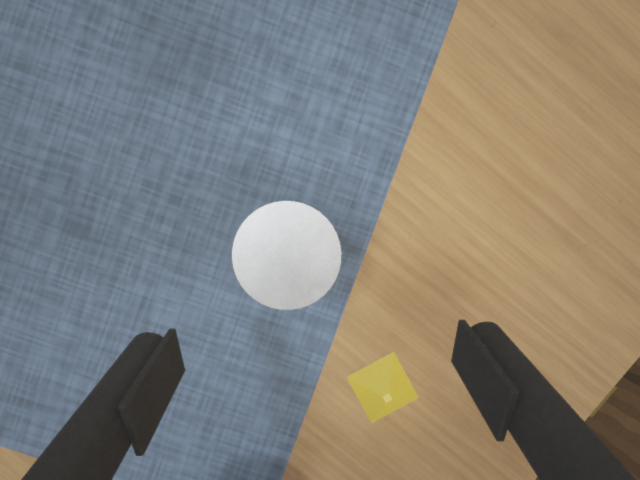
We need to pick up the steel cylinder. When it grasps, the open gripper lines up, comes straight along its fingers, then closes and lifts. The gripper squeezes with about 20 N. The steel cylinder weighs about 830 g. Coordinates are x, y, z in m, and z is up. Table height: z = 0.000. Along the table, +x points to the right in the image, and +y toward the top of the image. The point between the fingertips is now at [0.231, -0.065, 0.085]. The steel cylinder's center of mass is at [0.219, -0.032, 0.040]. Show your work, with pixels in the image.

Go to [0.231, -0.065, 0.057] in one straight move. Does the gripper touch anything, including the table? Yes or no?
Path of the gripper's tip: [318, 345] to [317, 322]
Height above the table: 0.085 m to 0.057 m
Nothing is in the way.
Answer: No
